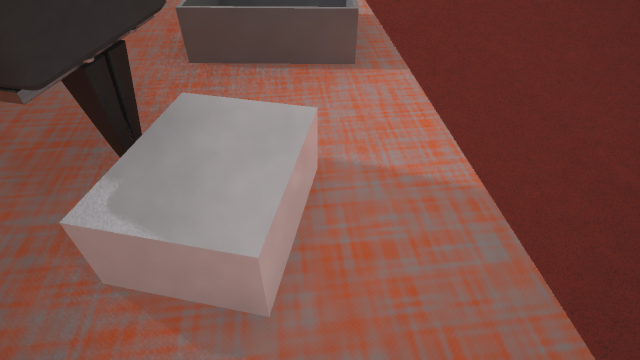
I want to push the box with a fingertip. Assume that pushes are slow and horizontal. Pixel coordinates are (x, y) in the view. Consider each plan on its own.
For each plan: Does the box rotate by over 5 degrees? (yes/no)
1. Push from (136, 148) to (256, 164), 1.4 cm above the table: yes
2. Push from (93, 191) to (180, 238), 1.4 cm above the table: yes
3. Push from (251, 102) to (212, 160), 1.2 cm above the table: yes
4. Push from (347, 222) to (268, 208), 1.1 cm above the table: no
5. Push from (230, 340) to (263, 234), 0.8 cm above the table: yes
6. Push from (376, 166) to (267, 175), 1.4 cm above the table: yes
